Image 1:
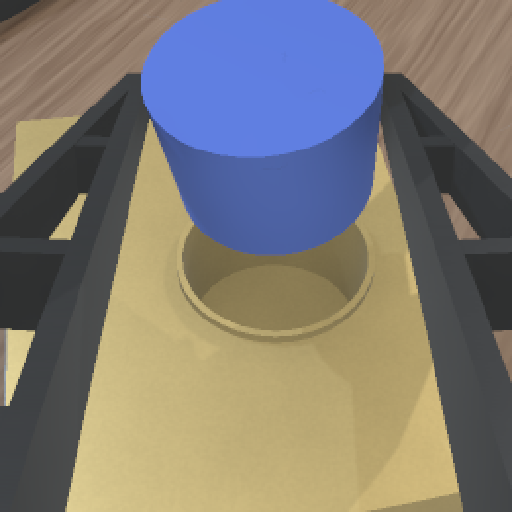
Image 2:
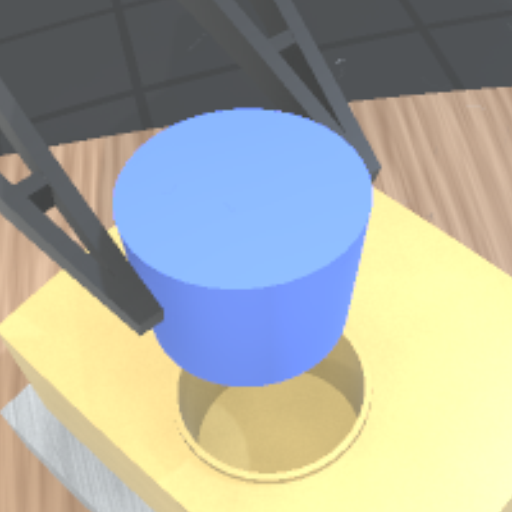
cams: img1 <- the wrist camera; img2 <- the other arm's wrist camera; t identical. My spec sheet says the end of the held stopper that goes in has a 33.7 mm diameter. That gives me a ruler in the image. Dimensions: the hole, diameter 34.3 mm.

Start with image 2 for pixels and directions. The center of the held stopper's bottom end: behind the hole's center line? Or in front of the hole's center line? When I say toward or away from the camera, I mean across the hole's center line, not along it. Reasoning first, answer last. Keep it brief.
Image 2: bottom at [248, 303], hole at [270, 385]
Image 1: bottom at [276, 178], hole at [275, 254]
Let g be the gap along the axis, d the offset away from image 2's camera, and s the offset to the right in image 2
s ≈ -1.4 mm
In image 2 it looks 13.4 mm out along the axis: 0.47 g + 0.88 d + 0.01 s = 13.4
In image 1 it looks 12.6 mm out along the axis: 0.62 g - 0.69 d + 0.37 s = 12.6
Solving: g = 23.9 mm, d = 2.5 mm
Final answer: Behind
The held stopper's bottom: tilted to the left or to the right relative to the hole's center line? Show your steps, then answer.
Bottom at [248, 303]
20 mm back along its center line: [243, 215]
If it were straight, that would be at [235, 225]
The difference has a component of 9.3 px to the right
At about 7.14 px/mm, that's 9.3 / 7.14 = 1.3 mm
Its top leans asin(1.3 / 20) = 4° that way, so its bottom points to the left
Final answer: Left
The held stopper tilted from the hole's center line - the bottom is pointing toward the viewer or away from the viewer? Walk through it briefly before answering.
If it were straight, the held stopper would be seen about 34° from end-on
It's seen about 39° from end-on
Its top leans 39 - 34 = 5° away from the viewer, so its bottom points toward the viewer
Final answer: Toward
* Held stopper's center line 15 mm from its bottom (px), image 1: [268, 115]
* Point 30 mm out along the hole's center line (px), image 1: [276, 140]
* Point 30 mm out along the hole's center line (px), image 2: [256, 293]
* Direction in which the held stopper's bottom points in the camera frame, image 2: [-0.04, 0.57, 0.82]
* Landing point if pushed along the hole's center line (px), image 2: [261, 375]
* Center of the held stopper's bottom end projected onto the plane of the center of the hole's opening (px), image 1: [275, 266]
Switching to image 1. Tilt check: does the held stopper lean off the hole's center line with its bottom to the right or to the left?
Right
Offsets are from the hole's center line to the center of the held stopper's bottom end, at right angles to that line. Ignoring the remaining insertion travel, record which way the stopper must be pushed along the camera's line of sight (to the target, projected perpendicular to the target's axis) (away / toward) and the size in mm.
Away, 2.8 mm
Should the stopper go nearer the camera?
No
